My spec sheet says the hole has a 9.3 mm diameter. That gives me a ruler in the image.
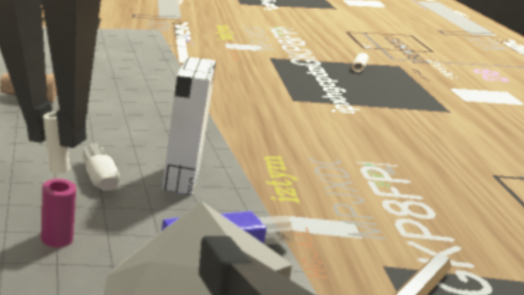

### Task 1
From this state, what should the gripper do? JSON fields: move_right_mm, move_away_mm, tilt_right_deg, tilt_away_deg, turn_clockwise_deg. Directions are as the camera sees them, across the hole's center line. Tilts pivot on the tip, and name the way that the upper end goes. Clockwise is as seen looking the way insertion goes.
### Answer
{"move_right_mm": 0.1, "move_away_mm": -1.1, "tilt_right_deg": 8, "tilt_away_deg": -4, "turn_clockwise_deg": 0}
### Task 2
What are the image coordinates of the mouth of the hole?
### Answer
(59,186)
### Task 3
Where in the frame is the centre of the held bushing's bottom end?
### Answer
(59,169)
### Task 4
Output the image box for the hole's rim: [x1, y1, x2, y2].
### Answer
[48, 181, 69, 191]
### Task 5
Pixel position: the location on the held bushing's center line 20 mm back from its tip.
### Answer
(54,126)
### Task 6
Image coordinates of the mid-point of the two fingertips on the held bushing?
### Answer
(57,140)
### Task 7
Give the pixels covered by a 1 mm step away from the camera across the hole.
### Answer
1.1
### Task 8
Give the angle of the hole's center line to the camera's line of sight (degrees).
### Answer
60°
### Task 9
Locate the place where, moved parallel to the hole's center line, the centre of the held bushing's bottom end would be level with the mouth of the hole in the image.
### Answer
(59,185)
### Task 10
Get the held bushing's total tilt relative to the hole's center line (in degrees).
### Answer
9°
